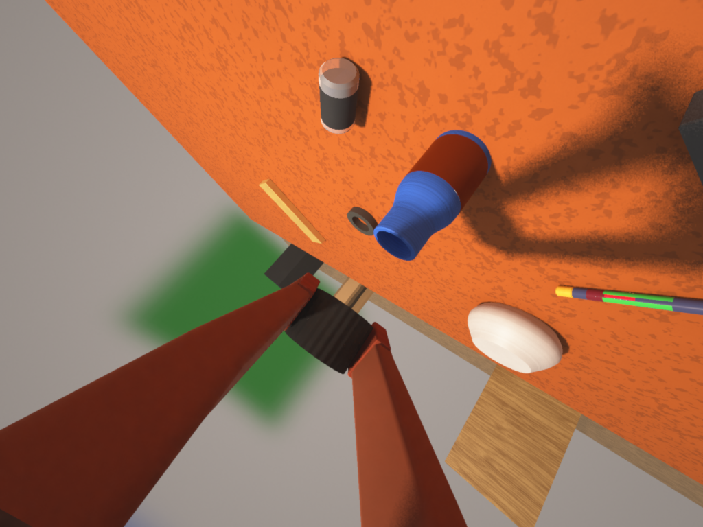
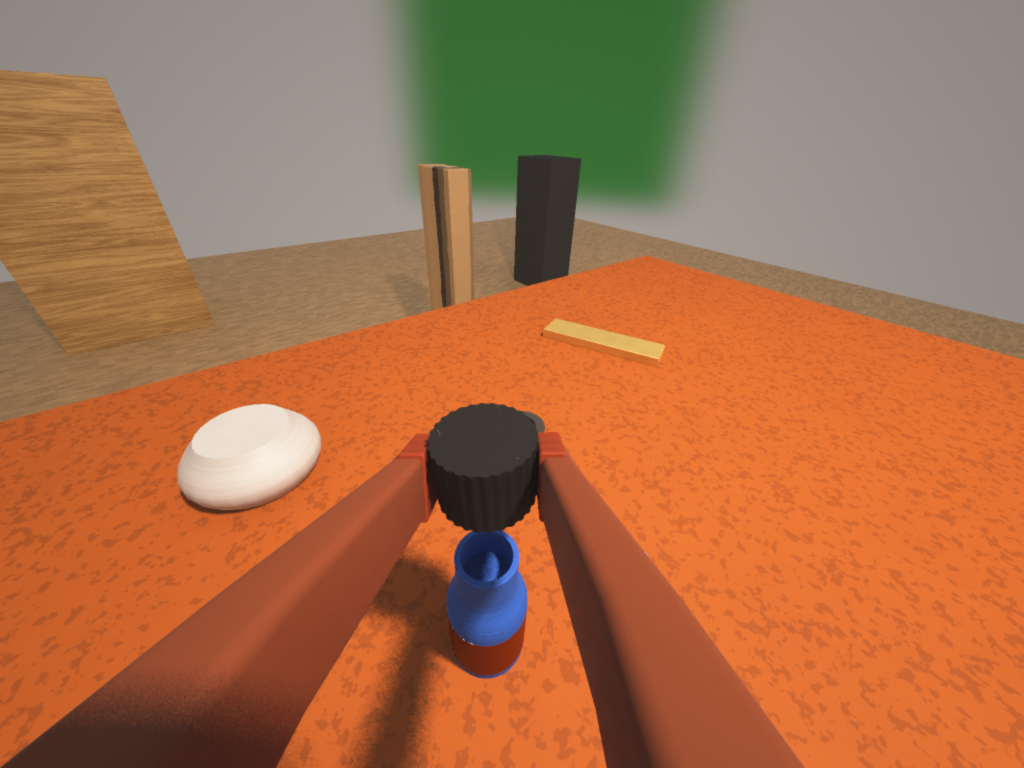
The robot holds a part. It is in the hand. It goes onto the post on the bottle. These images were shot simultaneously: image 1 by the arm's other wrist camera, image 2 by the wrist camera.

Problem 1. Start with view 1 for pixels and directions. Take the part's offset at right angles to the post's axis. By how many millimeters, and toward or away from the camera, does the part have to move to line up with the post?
3.0 mm away from the camera.

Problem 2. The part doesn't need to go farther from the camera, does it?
Yes, it does.

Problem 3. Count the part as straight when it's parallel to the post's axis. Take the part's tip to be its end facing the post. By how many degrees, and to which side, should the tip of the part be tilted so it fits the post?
2.9° to the right

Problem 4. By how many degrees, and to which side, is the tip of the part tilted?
2.9° to the left

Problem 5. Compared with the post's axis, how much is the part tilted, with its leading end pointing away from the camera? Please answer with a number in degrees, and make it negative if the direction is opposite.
-0.6

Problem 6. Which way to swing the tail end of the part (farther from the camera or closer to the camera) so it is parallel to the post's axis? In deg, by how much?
closer, 0.6°

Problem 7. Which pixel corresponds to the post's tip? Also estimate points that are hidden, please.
x=393, y=245

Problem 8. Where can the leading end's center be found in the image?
x=344, y=308

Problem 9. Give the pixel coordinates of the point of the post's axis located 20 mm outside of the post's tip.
x=372, y=272

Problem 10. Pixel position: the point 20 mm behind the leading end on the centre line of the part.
x=320, y=343

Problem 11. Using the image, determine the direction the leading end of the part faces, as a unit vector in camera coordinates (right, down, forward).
[0.56, -0.79, 0.25]

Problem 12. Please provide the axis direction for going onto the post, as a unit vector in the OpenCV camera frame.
[0.60, -0.75, 0.26]

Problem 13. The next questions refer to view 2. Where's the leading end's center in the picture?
x=487, y=489

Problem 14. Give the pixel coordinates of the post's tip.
x=486, y=555

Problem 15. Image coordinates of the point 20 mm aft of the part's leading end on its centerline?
x=484, y=447

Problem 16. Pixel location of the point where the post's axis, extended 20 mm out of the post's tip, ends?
x=486, y=525

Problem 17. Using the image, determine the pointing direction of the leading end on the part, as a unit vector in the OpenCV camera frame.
[0.02, 0.83, 0.56]

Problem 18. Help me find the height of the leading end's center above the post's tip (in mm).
44.3 mm

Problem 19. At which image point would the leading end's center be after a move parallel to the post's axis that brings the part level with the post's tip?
x=488, y=561

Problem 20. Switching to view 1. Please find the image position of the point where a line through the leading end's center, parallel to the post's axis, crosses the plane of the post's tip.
x=394, y=242
